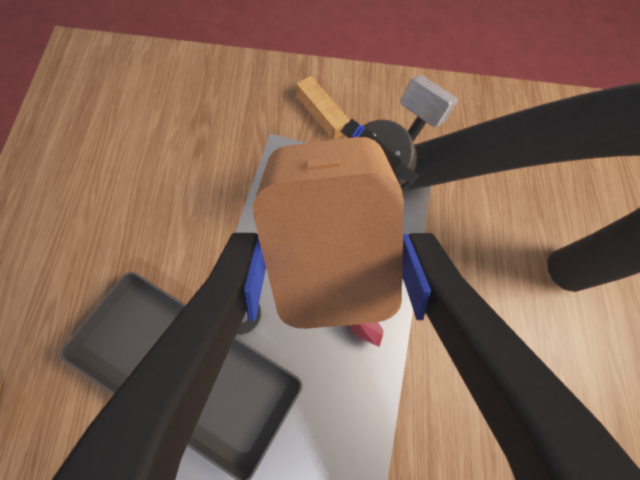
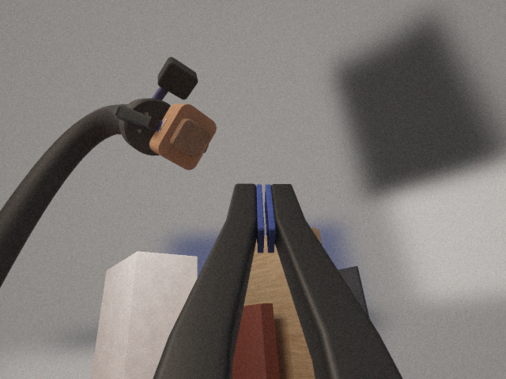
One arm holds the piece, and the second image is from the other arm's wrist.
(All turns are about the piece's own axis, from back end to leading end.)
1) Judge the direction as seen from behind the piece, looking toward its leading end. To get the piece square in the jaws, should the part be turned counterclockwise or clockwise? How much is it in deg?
clockwise, 7.1°

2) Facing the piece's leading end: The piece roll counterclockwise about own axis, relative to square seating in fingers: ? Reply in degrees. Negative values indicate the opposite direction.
-7.1

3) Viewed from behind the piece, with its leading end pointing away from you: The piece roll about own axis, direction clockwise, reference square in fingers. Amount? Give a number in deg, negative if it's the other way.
-7.1
